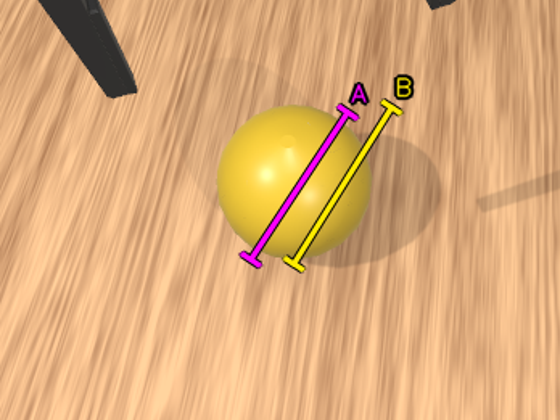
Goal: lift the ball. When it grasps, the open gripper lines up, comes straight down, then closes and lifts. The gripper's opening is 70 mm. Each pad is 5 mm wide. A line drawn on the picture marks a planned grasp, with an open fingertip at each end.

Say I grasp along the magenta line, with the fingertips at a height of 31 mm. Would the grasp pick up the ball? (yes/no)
yes
